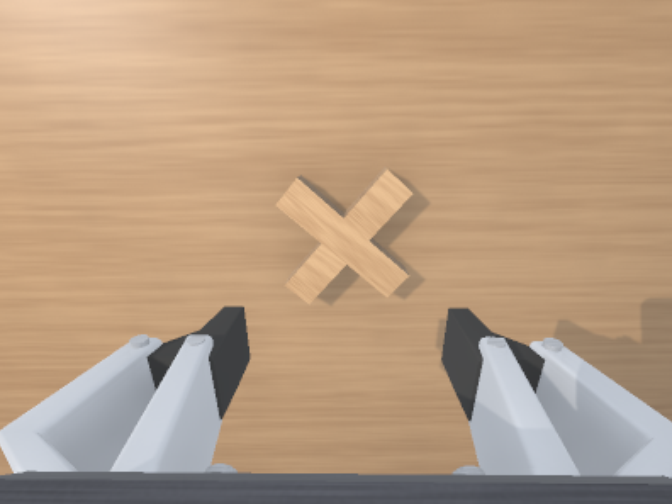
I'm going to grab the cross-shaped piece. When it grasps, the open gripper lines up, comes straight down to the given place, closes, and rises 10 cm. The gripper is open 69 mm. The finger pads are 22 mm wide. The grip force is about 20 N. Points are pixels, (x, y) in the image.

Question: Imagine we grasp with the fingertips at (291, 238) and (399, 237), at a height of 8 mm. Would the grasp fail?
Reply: No
